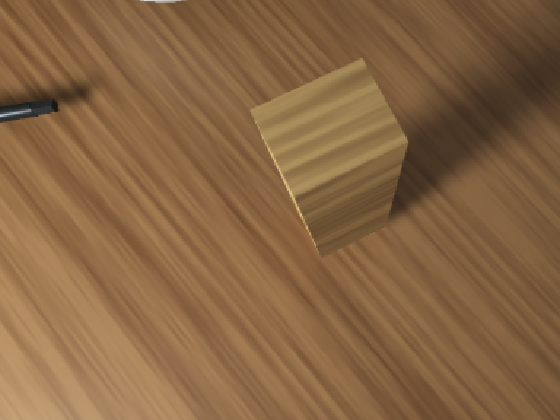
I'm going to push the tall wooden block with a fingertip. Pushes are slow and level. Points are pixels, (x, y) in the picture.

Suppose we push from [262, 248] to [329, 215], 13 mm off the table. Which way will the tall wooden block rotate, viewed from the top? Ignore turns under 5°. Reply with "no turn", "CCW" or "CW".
no turn
